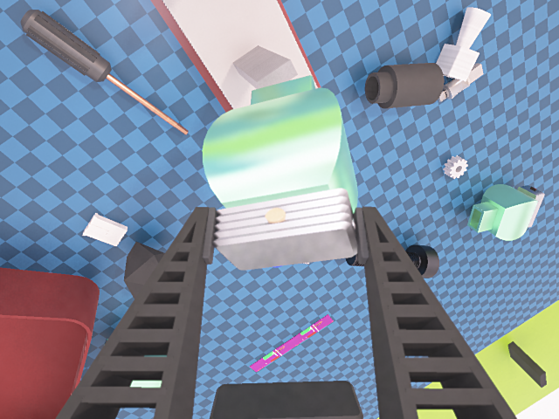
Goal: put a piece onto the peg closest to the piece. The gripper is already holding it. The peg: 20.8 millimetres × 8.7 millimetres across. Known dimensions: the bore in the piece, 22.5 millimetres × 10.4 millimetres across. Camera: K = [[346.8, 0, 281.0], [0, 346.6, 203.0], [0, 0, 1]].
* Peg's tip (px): (277, 78)
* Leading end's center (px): (285, 96)
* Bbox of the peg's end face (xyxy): [257, 59, 297, 96]
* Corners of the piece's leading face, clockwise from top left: (250, 90), (311, 74), (319, 102), (263, 116)
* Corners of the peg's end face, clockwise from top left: (257, 82), (290, 59), (297, 74), (265, 96)
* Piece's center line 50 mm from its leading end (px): (286, 182)
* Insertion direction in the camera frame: [-0.30, -0.48, 0.82]
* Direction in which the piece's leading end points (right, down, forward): [0.00, -0.84, 0.55]
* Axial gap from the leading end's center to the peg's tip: 25.4 mm
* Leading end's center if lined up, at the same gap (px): (293, 88)
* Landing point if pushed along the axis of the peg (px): (270, 85)
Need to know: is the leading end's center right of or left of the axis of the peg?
Left
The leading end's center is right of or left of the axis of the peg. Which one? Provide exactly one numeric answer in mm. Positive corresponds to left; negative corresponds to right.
3.9
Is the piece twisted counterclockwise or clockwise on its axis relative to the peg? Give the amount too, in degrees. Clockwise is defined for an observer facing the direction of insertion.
Clockwise, 7.6°
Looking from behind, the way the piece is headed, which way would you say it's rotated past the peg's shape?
Clockwise.
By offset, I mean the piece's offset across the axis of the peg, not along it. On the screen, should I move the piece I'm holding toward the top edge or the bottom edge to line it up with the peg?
top
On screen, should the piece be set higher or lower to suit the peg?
higher
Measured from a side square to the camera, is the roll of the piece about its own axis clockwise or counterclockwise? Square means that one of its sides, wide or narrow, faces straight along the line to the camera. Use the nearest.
Counterclockwise
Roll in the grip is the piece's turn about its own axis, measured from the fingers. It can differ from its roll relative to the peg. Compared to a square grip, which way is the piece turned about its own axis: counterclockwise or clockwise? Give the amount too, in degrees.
Counterclockwise, 17.0°
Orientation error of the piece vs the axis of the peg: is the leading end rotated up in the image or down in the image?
Up
